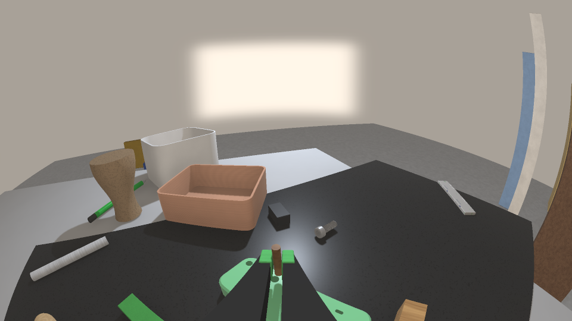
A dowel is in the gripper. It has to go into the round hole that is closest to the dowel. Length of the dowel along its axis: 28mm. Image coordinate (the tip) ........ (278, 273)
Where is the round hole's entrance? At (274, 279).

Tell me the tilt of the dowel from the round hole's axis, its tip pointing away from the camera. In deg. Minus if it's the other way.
+1
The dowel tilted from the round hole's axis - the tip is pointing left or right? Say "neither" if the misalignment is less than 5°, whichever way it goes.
neither
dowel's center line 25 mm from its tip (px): (276, 250)
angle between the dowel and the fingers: 69°
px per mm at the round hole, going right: 1.3
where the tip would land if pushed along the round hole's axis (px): (279, 278)
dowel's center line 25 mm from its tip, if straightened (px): (277, 249)
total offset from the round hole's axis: 3.2 mm
